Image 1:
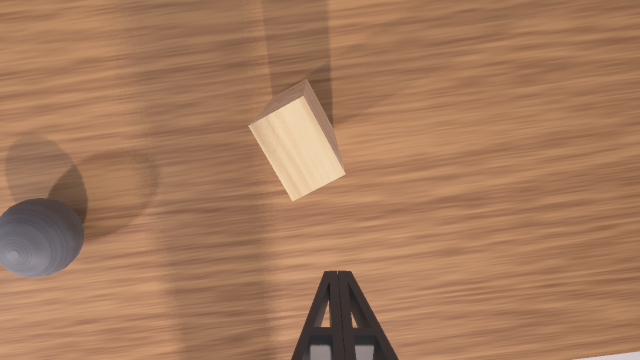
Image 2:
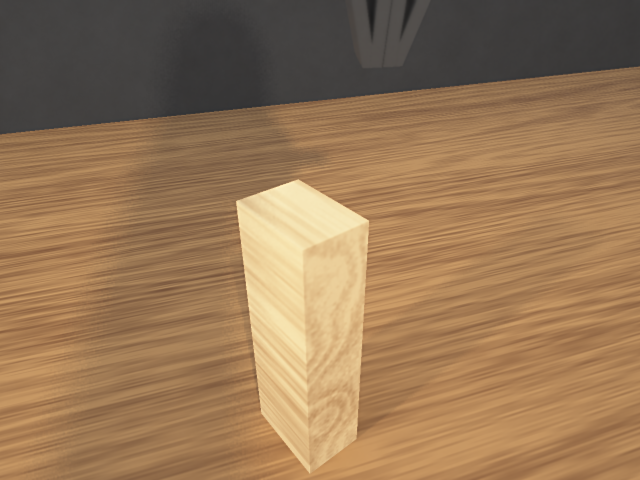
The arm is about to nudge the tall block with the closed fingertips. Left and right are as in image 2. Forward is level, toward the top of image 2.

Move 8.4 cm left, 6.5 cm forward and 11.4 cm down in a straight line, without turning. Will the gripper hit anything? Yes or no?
Yes
